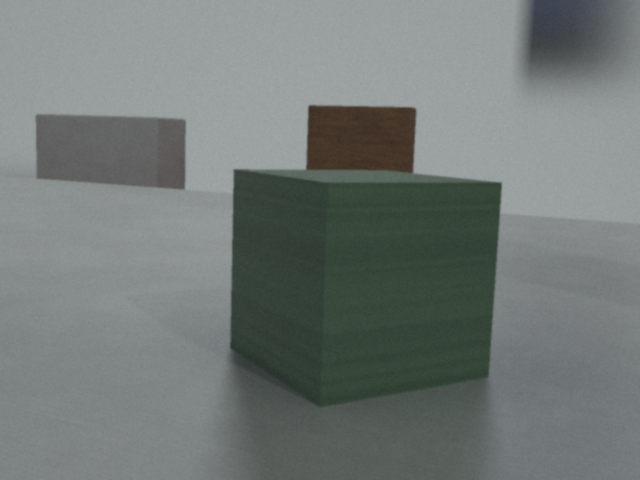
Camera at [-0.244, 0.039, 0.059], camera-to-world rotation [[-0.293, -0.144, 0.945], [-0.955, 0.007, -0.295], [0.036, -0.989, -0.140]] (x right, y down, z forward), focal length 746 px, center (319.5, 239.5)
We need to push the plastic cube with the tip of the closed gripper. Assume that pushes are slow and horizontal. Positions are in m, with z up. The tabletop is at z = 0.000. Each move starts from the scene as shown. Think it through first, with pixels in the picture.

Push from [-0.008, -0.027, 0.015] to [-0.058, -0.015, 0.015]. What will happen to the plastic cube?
Center of mass: [357, 270]
Path: [297, 265] to [304, 299]
Looking along the push, its line passes 0.013 m right of the center of mass.
Pushing on the right turns it counterclockwise.
Answer: It slides, and turns counterclockwise by about 35° (seen from above).

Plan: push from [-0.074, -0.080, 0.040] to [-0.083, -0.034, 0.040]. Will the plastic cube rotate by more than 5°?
Center of mass: [357, 270]
Path: [555, 214] to [412, 218]
Looking along the push, its line passes 0.016 m left of the center of mass.
Pushing on the left turns it clockwise.
Answer: Yes

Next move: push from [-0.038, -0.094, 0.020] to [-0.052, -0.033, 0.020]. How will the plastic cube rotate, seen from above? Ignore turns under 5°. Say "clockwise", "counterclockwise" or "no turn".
Center of mass: [357, 270]
Path: [523, 262] to [359, 274]
Looking along the push, its line passes 0.013 m right of the center of mass.
Pushing on the right turns it counterclockwise.
Answer: counterclockwise

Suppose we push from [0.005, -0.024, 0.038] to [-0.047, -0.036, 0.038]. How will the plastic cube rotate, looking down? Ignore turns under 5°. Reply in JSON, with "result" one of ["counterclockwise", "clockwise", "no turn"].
Center of mass: [357, 270]
Path: [280, 192] to [366, 208]
Looking along the push, its line passes 0.014 m left of the center of mass.
Pushing on the left turns it clockwise.
Answer: {"result": "clockwise"}

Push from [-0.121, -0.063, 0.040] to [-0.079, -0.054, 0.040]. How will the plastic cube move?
Center of mass: [357, 270]
Path: [622, 239] to [477, 215]
Looking along the push, its line passes 0.024 m right of the center of mass.
Pushing on the right turns it counterclockwise.
Answer: It slides, and turns counterclockwise by about 25° (seen from above).
